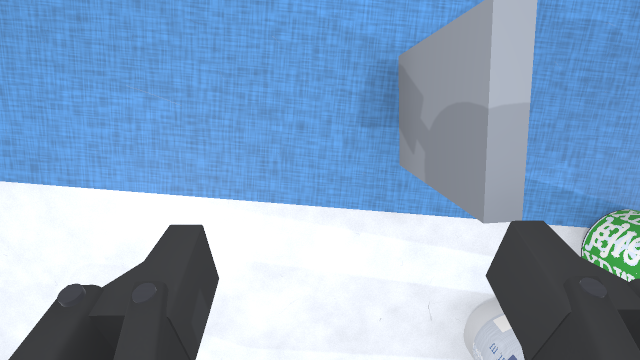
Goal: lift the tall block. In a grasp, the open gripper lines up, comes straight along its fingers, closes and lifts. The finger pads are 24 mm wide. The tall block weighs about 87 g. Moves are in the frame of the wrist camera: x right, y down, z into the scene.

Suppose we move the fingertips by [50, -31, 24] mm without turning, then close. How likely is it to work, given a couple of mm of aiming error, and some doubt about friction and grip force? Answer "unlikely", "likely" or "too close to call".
likely

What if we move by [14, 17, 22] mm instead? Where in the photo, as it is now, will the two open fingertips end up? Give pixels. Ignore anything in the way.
[272, 287] and [503, 284]

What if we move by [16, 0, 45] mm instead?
[284, 230] and [478, 228]

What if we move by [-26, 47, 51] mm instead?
[189, 333] and [375, 331]
